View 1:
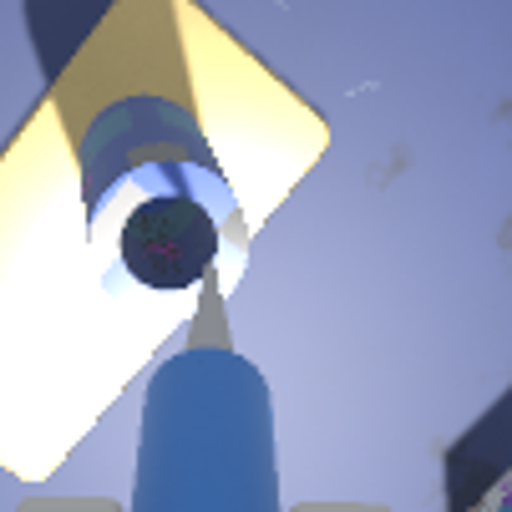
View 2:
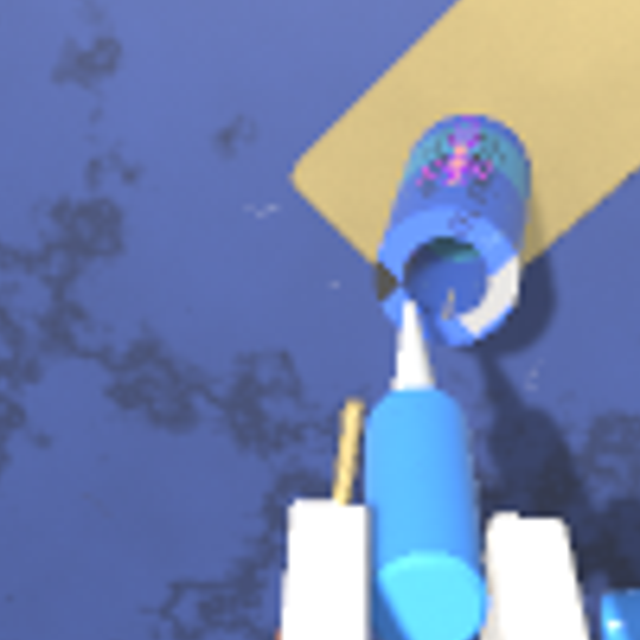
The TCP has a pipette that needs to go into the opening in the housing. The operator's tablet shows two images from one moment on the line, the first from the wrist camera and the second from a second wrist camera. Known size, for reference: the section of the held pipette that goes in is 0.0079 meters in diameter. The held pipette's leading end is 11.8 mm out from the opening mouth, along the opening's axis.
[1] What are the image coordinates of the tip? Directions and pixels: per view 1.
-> (210, 267)
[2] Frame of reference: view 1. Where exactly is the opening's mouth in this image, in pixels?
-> (169, 243)
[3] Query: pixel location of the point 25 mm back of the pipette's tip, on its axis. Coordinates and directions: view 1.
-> (209, 336)
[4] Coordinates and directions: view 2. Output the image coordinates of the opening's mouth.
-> (446, 278)
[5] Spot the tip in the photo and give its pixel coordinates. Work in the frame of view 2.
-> (409, 304)
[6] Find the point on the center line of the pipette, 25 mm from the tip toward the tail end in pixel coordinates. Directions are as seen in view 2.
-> (413, 371)
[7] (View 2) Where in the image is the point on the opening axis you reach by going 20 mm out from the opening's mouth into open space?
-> (434, 329)
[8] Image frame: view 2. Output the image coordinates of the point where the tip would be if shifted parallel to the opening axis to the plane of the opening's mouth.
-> (417, 275)
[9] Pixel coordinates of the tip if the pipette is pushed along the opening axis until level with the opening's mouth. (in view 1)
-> (201, 242)
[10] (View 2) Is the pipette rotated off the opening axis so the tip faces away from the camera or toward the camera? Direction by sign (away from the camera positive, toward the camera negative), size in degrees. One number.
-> 3
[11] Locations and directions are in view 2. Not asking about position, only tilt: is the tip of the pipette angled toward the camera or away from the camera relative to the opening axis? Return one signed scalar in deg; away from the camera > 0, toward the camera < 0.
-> 3
